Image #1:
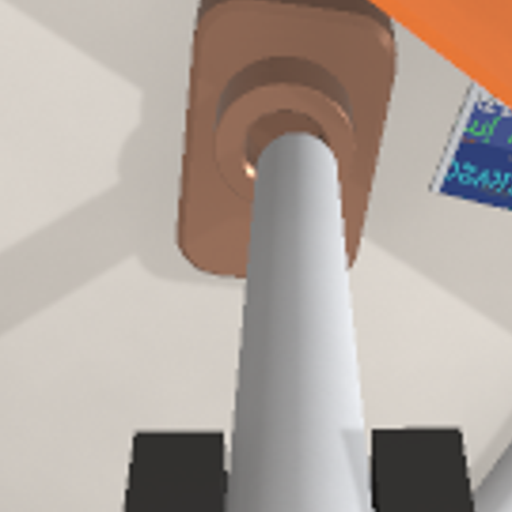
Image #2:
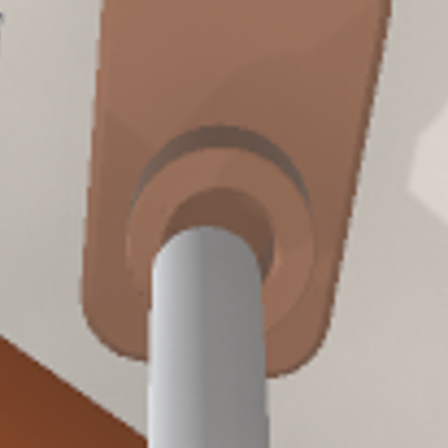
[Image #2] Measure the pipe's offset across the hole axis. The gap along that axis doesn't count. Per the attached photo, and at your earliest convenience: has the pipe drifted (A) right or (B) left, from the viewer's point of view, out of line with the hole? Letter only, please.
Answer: B

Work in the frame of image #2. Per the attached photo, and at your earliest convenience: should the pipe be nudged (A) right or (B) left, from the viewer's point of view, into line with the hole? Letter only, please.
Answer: A

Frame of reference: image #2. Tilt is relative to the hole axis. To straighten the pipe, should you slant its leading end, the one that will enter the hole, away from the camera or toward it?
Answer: away

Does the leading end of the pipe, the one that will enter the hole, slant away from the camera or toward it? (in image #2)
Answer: toward

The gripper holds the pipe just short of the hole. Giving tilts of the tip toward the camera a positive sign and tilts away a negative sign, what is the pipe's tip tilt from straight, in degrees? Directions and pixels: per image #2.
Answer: +12°
